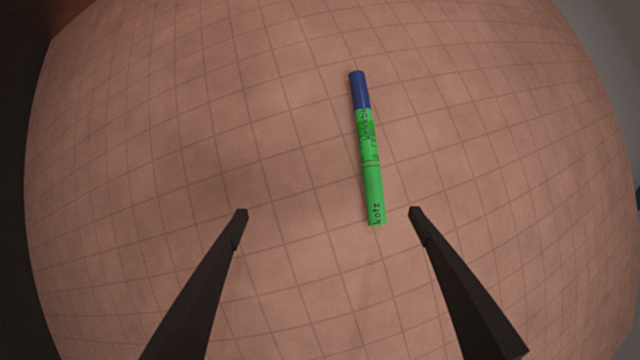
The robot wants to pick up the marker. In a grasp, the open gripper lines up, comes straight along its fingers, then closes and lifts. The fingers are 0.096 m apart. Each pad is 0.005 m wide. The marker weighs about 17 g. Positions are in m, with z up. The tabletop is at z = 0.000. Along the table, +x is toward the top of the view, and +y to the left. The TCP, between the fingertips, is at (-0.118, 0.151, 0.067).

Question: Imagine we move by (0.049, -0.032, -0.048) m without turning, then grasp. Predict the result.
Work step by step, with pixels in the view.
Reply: Open fingertips: (307, 153) and (421, 153)
Their height above the table: 0.019 m
Way in: clear.
Between the pads: nothing. They close 0.002 m short of it.
Answer: The fingers miss it, and close on air.

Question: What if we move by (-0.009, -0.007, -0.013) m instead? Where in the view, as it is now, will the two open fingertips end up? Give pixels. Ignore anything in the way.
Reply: (263, 228) and (411, 224)

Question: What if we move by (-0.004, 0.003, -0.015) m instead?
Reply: (251, 219) and (397, 217)

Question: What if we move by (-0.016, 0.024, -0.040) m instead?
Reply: (234, 233) and (360, 233)

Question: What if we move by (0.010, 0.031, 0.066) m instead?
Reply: (133, 180) and (385, 176)
